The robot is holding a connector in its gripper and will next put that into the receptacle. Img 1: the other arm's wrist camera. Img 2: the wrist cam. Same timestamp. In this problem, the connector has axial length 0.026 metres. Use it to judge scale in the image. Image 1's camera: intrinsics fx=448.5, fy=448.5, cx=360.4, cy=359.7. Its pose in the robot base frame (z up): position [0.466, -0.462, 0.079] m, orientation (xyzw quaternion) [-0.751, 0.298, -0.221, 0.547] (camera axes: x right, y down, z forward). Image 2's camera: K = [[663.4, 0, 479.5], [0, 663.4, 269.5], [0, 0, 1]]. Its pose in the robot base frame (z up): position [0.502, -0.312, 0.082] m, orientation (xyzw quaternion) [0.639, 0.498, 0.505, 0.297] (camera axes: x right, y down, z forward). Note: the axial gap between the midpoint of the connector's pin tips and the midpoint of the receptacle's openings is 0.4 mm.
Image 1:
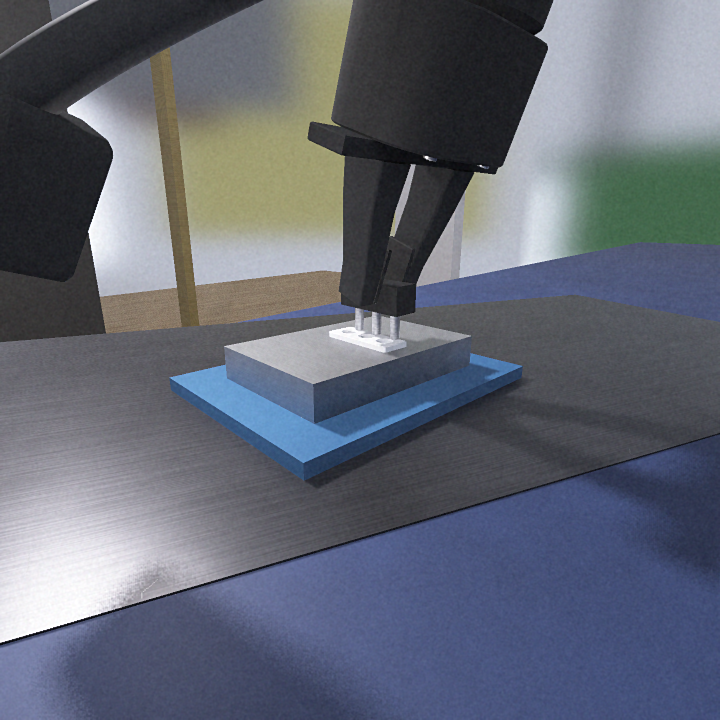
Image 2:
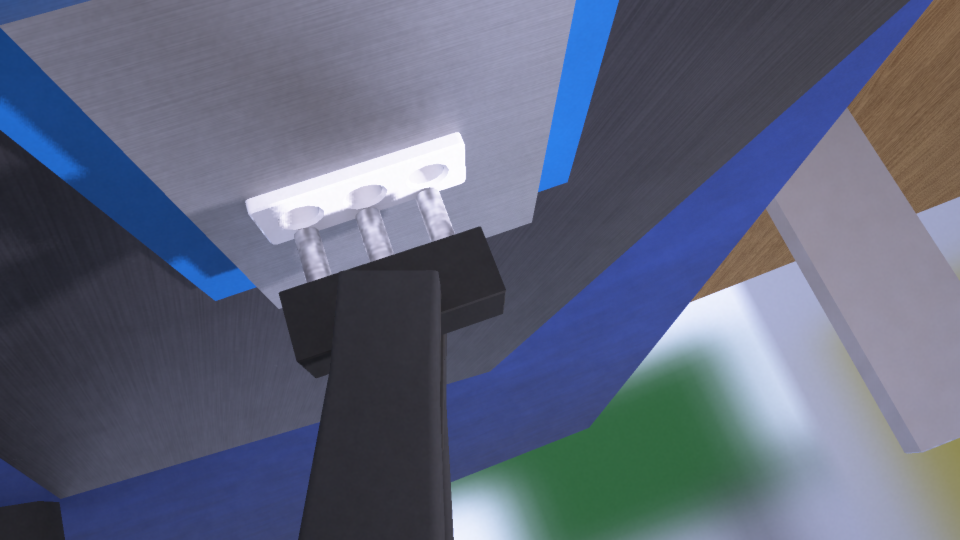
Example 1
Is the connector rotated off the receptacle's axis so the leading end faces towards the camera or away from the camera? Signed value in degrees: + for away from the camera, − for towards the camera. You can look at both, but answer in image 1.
1
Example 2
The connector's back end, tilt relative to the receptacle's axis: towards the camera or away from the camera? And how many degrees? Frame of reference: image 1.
1° towards
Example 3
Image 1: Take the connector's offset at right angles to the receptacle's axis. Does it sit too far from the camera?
Yes.
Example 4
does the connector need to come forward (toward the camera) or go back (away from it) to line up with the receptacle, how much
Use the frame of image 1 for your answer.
forward, 3.9 mm
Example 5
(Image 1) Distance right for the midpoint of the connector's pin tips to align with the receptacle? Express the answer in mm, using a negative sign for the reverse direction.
-4.9
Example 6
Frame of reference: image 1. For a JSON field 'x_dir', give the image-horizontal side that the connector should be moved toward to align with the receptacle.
left
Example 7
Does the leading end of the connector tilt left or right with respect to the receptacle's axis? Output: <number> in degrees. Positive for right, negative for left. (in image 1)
1
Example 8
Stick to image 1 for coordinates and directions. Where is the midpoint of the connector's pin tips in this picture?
(376, 333)
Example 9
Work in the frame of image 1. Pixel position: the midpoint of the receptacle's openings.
(366, 335)
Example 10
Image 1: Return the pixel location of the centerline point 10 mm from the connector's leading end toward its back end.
(376, 313)
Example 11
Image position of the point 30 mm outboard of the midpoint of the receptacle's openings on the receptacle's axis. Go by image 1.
(366, 272)
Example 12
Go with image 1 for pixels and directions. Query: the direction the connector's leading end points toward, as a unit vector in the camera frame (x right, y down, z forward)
[0.00, 0.94, 0.33]
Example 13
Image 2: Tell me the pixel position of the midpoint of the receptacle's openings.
(365, 197)
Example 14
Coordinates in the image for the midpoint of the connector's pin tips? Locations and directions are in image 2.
(367, 214)
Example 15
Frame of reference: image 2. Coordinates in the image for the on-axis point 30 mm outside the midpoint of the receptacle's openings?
(418, 348)
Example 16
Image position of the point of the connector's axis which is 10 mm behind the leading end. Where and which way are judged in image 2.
(382, 260)
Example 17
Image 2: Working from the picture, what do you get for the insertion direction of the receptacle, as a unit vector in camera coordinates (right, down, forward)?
[-0.35, -0.88, 0.31]
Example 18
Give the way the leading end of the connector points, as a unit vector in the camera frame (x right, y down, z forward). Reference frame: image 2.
[-0.34, -0.88, 0.34]
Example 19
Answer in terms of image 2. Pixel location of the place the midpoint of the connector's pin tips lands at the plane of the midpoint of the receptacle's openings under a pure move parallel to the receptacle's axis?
(366, 212)
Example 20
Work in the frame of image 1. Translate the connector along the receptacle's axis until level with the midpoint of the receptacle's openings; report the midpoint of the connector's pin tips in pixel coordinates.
(376, 334)
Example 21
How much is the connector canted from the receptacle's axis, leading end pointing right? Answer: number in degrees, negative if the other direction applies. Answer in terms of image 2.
1
